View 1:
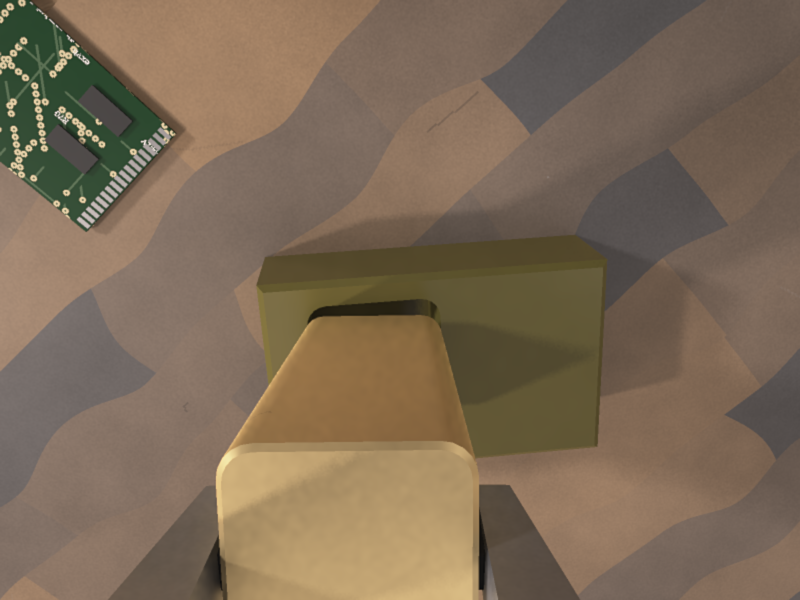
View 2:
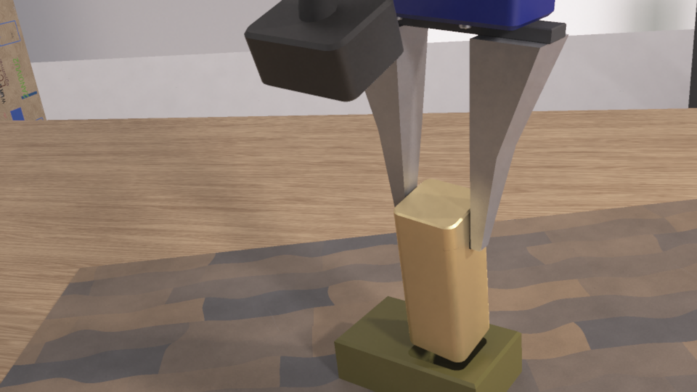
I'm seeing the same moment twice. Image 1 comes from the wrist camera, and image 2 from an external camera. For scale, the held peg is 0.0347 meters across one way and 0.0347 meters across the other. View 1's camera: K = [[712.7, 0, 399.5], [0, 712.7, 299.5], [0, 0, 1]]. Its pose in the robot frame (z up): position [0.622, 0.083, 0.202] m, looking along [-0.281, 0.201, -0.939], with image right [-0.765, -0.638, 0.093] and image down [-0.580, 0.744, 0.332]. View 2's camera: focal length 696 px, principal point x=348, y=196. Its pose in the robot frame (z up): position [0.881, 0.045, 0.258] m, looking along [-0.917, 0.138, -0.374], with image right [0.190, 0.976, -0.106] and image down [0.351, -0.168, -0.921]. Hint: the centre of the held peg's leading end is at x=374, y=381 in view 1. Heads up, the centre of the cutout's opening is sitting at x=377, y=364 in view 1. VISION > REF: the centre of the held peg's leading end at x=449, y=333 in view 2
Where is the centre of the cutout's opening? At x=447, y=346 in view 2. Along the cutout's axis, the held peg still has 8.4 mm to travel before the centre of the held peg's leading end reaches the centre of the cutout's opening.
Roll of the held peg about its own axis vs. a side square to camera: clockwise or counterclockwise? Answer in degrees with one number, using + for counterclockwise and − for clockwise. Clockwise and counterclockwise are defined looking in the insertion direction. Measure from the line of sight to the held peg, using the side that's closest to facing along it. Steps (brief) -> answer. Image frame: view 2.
Across its leading end, its midline runs from x=424, y=323 to x=476, y=344
Square to the camera, that would run from x=420, y=335 to x=479, y=332
So it's rolled about 34° clockwise
=> -34
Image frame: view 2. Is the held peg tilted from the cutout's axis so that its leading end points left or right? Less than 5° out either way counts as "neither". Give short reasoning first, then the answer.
Leading end at x=449, y=333
50 mm back along its center line: x=443, y=264
If it were straight, that would be at x=445, y=253
The difference has a component of 1.8 px left
At about 1.93 px/mm, that's 1.8 / 1.93 = 0.9 mm
Its rear end leans asin(0.9 / 50) = 1° that way, so its leading end points right
=> neither
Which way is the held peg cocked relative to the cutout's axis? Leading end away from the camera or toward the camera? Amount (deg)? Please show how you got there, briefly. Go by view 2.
Leading end at x=449, y=333
50 mm back along its center line: x=443, y=264
If it were straight, that would be at x=445, y=253
The difference has a component of 8.7 px toward the camera
At about 0.89 px/mm, that's 8.7 / 0.89 = 9.8 mm
Its rear end leans asin(9.8 / 50) = 11° that way, so its leading end points away from the camera
=> Away, 11°
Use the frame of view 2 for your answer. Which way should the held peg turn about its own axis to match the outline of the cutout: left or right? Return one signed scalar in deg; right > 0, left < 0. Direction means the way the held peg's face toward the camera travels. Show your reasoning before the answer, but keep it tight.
Across its leading end, its midline runs from x=424, y=323 to x=476, y=344
Matched to the cutout, that would run from x=424, y=324 to x=476, y=343
So it's rolled about 2° left
=> 2
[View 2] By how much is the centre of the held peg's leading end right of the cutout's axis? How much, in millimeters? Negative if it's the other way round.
1.6
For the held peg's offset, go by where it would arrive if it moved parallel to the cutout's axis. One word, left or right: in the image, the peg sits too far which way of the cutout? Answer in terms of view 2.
right
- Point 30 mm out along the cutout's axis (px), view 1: x=385, y=418
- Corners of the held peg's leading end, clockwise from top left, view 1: x=307, y=319, x=437, y=317, x=438, y=441, x=312, y=443
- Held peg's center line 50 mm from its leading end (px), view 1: x=364, y=455
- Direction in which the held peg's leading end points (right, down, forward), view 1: [0.00, -0.17, 0.99]
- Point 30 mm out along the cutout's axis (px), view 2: x=444, y=300
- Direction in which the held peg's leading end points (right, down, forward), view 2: [0.14, 0.83, 0.54]
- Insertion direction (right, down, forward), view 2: [0.11, 0.92, 0.37]
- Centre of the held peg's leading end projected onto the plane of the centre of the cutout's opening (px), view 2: x=450, y=346
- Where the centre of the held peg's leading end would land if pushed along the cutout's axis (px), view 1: x=372, y=367
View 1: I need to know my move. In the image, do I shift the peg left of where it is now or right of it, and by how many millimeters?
Right of it, 1.4 mm
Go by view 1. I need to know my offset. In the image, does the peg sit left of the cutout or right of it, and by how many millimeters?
Left of it, 1.4 mm
